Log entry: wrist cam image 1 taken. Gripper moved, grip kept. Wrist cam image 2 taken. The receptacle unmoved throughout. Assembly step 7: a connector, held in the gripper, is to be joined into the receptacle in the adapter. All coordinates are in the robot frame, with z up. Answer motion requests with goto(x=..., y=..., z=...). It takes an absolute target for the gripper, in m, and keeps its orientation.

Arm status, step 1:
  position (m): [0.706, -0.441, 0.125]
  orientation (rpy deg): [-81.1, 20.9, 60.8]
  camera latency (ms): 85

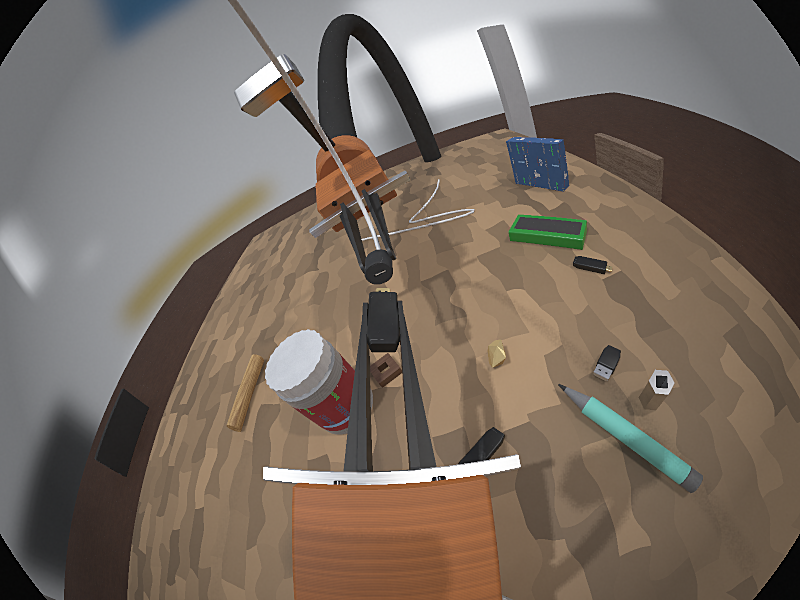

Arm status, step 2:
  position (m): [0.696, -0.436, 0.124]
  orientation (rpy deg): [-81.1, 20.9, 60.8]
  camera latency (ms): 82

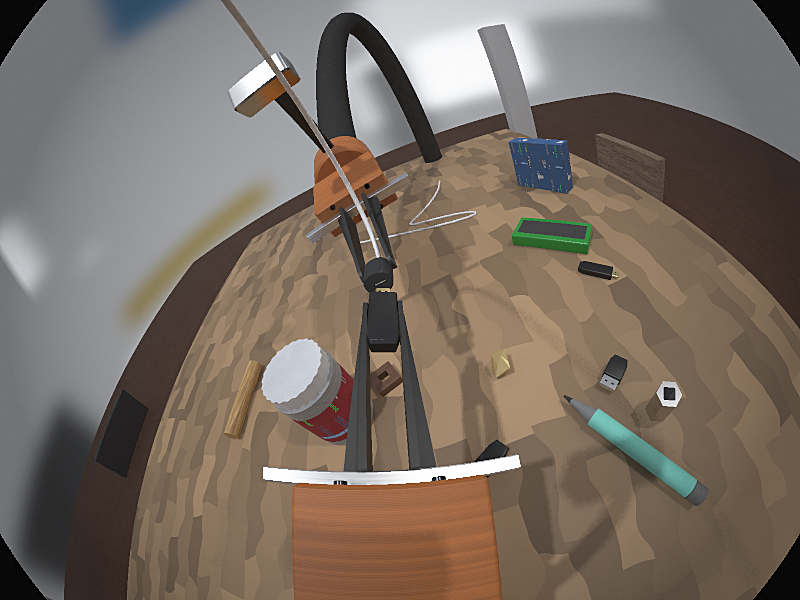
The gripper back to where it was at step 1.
goto(x=0.706, y=-0.441, z=0.125)

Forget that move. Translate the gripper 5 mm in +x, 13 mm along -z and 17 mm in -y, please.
goto(x=0.701, y=-0.453, z=0.111)
